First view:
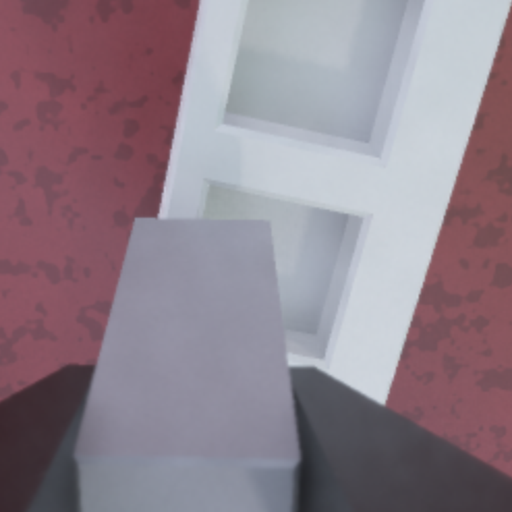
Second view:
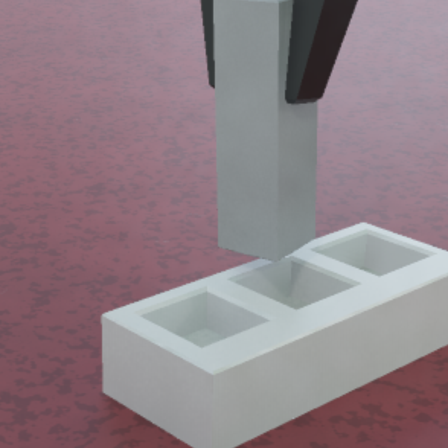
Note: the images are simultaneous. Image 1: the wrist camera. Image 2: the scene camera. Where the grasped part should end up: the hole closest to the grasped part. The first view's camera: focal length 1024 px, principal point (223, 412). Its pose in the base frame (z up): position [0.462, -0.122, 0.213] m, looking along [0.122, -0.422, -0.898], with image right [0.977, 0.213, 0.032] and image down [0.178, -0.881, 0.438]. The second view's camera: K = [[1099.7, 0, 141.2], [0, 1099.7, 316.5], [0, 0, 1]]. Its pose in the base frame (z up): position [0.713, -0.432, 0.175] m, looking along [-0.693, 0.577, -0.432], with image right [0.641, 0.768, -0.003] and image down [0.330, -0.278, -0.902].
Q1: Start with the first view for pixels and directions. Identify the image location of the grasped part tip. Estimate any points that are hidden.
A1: (202, 281)

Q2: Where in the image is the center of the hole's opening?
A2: (269, 278)

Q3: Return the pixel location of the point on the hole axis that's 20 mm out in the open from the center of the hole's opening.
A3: (277, 315)

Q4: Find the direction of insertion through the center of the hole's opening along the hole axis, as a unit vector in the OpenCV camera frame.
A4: [-0.03, -0.44, 0.90]

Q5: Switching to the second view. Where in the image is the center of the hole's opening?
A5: (294, 281)

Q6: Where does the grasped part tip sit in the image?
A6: (266, 244)

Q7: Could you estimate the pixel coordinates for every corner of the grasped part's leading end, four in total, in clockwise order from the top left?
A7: (221, 248), (257, 227), (312, 240), (276, 262)

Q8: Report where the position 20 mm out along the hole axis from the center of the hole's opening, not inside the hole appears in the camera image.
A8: (297, 224)

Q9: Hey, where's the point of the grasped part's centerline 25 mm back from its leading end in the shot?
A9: (266, 173)

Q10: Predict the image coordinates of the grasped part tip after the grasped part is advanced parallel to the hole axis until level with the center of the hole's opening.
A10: (265, 269)

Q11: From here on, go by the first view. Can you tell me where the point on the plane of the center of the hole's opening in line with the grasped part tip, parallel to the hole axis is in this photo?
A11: (201, 265)

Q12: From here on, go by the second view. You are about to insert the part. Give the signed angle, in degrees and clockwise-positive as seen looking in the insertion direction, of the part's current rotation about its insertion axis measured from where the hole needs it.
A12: -11°

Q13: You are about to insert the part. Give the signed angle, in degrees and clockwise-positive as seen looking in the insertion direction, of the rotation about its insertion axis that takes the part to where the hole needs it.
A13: +11°

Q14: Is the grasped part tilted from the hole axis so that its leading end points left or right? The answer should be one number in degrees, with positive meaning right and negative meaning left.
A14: 3

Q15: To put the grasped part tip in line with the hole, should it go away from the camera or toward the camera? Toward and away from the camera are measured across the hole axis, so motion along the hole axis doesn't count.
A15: toward

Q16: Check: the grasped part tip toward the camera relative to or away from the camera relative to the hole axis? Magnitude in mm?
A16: away, 8.6 mm

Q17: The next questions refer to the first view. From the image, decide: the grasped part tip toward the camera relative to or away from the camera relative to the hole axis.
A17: toward

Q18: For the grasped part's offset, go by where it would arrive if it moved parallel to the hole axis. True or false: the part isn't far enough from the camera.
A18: True
